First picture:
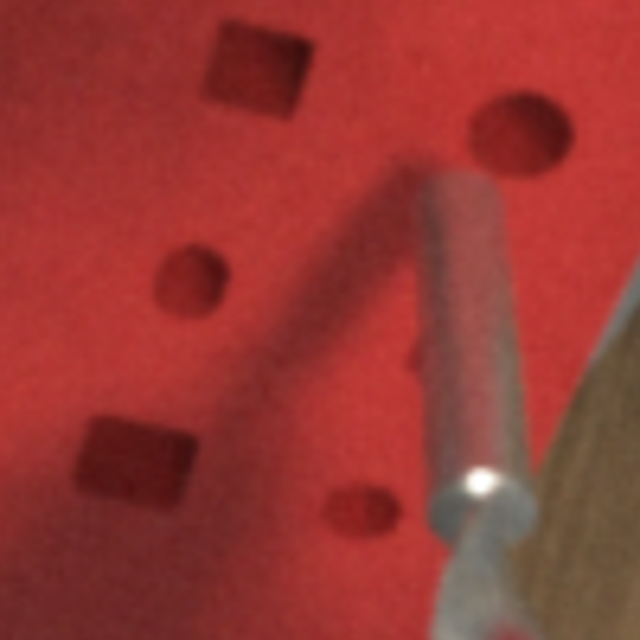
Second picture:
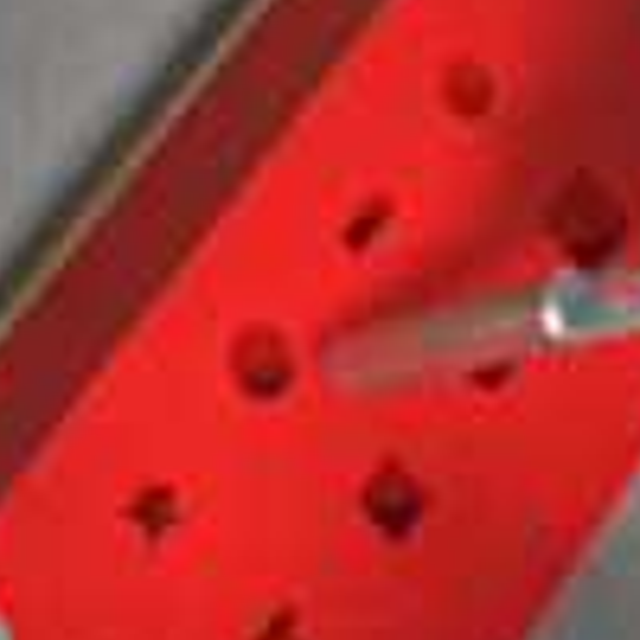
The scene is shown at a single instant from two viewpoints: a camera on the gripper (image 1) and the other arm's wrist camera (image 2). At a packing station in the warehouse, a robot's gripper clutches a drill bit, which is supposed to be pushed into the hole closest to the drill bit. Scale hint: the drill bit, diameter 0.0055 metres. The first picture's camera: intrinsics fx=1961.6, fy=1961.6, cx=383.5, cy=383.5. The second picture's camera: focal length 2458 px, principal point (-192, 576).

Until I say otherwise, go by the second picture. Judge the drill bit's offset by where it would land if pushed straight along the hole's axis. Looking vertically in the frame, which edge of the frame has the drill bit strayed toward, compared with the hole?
The bottom edge
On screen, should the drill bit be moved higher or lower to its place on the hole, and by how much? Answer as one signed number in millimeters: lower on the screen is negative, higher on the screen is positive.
+2.2 mm
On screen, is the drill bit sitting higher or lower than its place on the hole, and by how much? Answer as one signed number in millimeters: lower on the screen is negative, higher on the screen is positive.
-2.2 mm
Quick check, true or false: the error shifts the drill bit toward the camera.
False
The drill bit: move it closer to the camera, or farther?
Closer
